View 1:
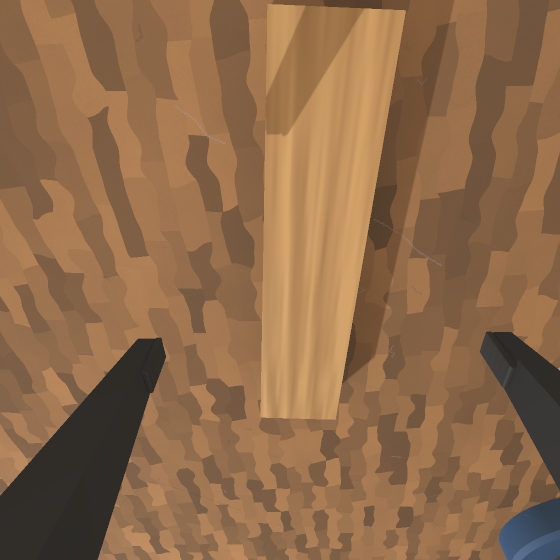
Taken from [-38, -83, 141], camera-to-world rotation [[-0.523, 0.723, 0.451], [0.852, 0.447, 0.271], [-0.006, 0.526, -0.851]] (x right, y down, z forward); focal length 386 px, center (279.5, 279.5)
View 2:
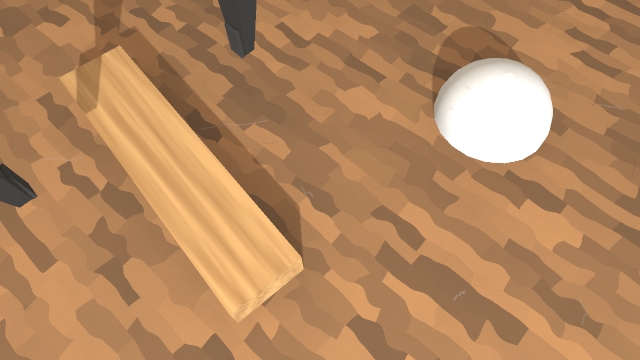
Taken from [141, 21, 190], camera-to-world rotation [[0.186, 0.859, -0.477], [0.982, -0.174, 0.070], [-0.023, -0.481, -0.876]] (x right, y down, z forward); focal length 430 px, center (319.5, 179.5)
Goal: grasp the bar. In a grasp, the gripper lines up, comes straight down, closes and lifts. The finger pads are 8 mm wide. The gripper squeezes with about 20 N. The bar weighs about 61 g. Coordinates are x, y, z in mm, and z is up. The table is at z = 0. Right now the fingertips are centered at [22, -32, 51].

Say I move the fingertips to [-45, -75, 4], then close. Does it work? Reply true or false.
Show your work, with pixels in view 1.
Open fingertips: [159, 38] and [480, 27]
Their height above the table: 4 mm
Way in: clear.
The fingers overlap it by 14 mm from their tips.
Width at the pads: 36 mm
Once gripped, the pads press on it head-on.
Weight: about 61 g
Center of mass: [310, 262], 76 mm horizontally from the middle of where it's gripped
The pads can hold that.
Answer: true
